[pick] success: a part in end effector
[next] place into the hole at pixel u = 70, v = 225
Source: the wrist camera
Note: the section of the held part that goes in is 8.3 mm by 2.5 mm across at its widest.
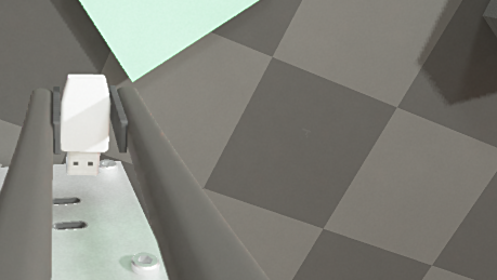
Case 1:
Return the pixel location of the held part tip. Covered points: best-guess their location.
(82, 173)

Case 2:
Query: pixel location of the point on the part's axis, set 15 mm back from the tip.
(84, 117)

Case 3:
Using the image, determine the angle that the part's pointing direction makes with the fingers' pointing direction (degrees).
90

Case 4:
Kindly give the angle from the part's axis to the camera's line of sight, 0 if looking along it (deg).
64

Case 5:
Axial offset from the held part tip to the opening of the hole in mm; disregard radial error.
20.1 mm

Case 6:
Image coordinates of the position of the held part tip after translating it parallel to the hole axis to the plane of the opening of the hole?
(82, 242)

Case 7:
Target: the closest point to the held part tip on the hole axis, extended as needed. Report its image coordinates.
(69, 159)

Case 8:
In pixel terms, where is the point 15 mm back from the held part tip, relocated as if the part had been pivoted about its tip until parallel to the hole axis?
(82, 117)

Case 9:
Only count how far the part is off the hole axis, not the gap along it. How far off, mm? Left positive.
-3.3 mm

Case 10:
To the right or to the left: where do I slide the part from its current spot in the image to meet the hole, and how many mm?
To the left, 3.3 mm

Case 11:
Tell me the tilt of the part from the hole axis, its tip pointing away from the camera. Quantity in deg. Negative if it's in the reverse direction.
-1

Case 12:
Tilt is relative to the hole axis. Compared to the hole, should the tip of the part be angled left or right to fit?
Right.

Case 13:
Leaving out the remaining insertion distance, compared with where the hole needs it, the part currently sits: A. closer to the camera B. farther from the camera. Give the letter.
A

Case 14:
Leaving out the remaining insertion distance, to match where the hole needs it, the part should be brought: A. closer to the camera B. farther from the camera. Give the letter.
B

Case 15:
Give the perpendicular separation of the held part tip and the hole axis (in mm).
8.6
